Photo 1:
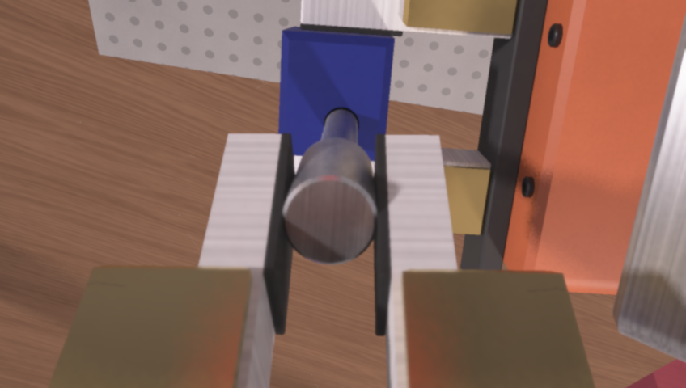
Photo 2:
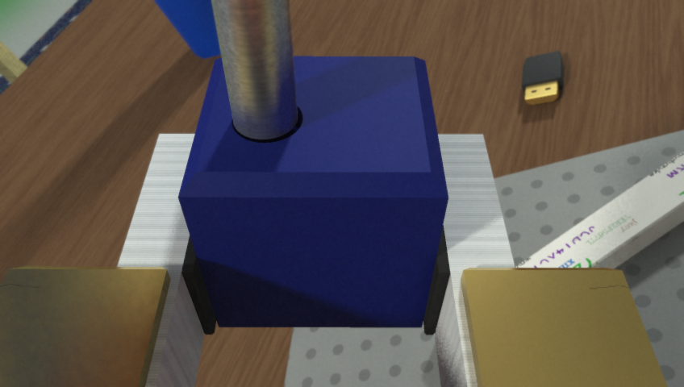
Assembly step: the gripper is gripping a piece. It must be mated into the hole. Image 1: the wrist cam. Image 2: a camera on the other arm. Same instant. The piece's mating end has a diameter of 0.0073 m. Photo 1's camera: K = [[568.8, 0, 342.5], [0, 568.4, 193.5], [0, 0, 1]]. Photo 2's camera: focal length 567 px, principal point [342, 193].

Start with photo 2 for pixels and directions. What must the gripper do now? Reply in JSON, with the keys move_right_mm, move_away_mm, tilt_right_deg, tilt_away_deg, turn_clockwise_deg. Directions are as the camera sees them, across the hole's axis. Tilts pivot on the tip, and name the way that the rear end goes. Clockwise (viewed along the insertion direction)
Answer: {"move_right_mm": 0.2, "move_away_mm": 0.0, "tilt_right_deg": 0, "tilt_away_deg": 0, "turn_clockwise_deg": 0}
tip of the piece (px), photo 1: [341, 125]
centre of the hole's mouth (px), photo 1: [341, 124]
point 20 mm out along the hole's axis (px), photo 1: [339, 145]
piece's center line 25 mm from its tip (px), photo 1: [338, 152]
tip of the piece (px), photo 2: [265, 117]
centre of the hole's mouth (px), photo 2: [267, 119]
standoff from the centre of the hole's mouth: 0.2 mm
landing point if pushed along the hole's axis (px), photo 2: [265, 119]
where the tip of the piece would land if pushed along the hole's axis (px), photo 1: [341, 125]

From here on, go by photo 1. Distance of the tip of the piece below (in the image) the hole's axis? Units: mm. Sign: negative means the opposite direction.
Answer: 0.2
